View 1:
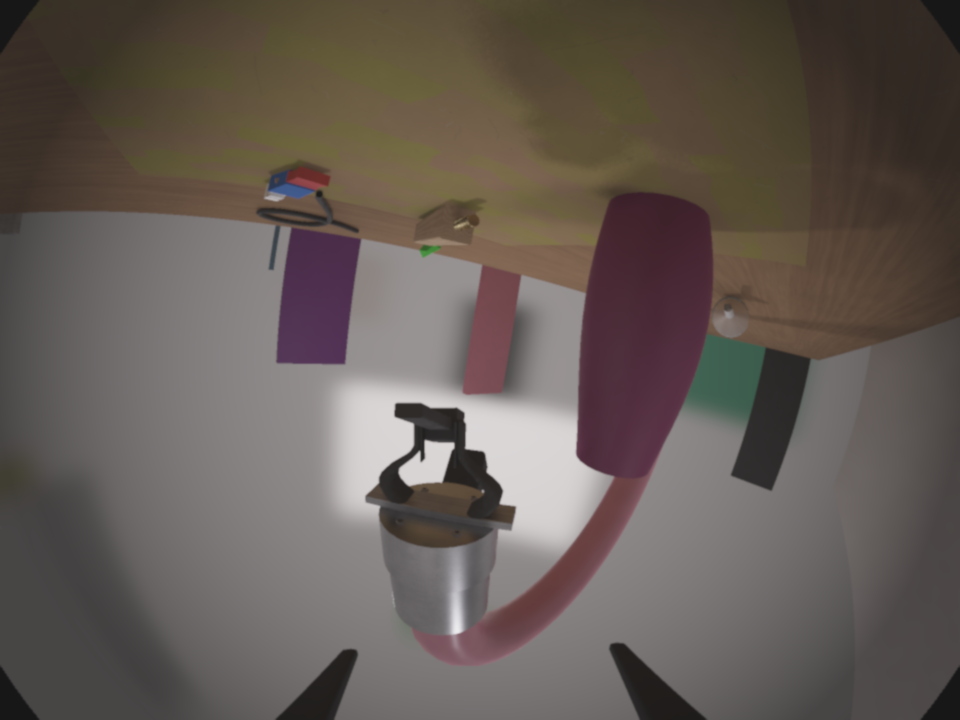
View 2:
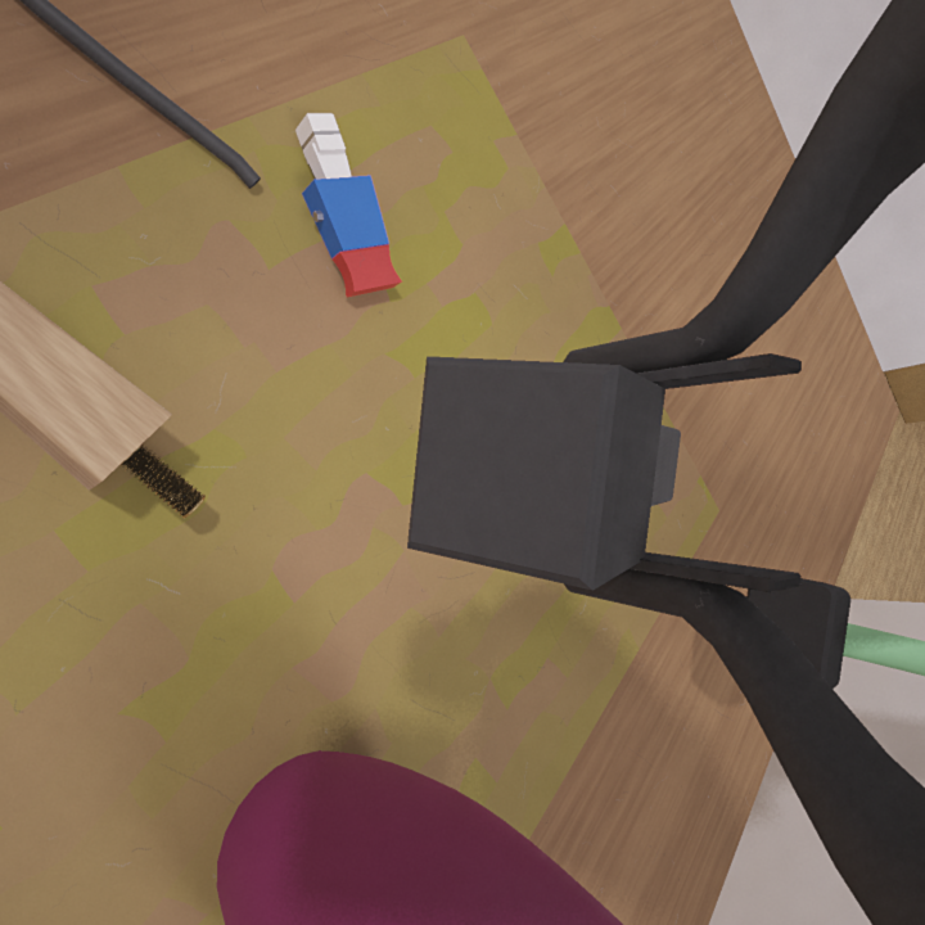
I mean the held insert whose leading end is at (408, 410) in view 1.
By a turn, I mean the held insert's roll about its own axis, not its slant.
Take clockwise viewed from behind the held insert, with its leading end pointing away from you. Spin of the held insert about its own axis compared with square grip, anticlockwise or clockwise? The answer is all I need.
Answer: clockwise
